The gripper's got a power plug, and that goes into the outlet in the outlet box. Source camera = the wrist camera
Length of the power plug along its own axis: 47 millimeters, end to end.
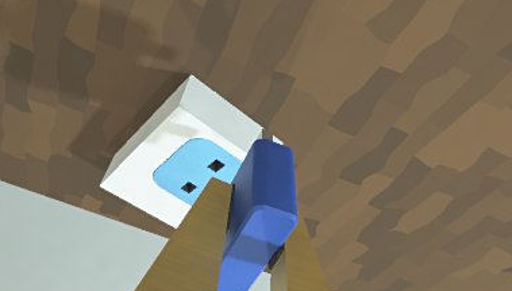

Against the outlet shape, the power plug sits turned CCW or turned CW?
CCW

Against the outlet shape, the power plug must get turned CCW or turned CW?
CW

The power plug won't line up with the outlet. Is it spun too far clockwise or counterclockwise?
It's spun 16.9° too far counterclockwise.

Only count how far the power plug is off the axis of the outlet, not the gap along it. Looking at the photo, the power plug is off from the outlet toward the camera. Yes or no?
Yes

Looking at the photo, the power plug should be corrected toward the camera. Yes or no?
No

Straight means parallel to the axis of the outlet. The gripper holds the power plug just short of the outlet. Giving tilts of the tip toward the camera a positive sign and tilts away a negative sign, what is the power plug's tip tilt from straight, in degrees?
-7.4°

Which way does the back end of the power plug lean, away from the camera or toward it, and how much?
Toward the camera, 7.4 degrees.

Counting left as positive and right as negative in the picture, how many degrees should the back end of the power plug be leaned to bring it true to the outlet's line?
5.0°

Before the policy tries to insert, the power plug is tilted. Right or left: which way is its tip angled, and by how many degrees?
Left, 5.0 degrees

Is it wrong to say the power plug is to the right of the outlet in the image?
No
